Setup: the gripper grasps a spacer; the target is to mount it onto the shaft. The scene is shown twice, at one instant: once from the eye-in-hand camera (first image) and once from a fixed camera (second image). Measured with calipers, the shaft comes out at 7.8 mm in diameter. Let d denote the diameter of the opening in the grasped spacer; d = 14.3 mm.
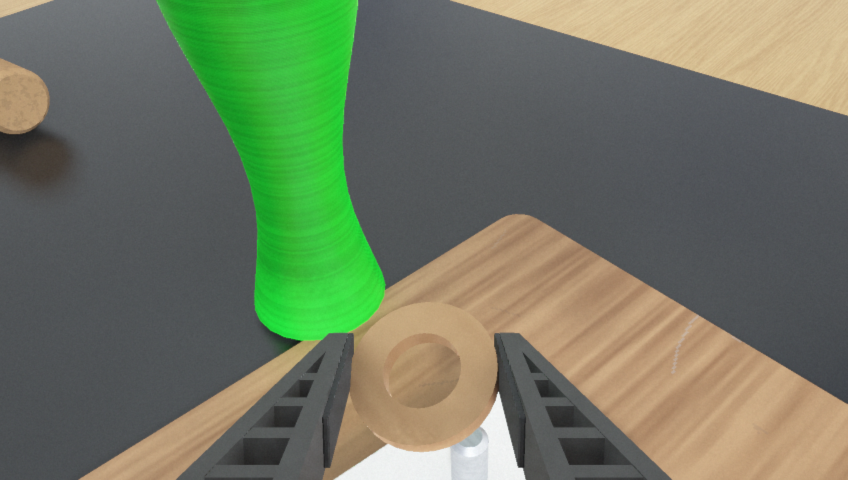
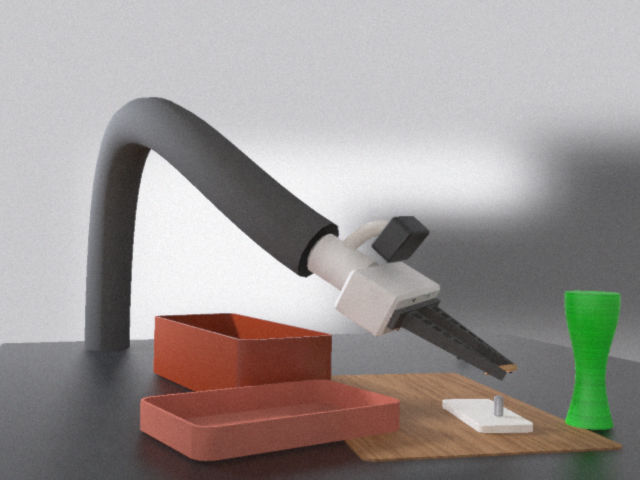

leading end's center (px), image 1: (426,378)
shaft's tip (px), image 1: (469,436)
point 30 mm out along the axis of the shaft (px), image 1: (469,335)
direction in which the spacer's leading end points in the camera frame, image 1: [0.22, 0.55, 0.81]
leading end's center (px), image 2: (501,372)
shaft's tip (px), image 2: (498,396)
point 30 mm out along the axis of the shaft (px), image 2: (499,360)
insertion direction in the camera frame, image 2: [-0.02, 1.00, 0.01]
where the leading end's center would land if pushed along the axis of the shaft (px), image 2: (500,394)
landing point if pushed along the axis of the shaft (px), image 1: (430,438)
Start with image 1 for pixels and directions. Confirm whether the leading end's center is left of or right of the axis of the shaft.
left
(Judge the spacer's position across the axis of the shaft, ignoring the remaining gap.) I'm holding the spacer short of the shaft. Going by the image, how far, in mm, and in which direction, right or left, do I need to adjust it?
7.8 mm, right
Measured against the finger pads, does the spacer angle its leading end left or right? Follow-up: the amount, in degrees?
13° right
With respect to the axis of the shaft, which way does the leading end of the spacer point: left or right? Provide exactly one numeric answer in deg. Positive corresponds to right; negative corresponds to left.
10
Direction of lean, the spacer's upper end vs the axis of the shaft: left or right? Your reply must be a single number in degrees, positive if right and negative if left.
-10
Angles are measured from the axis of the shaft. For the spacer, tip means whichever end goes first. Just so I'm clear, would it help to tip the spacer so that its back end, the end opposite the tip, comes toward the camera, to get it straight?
No
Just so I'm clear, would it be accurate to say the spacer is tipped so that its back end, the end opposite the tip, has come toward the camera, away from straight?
Yes
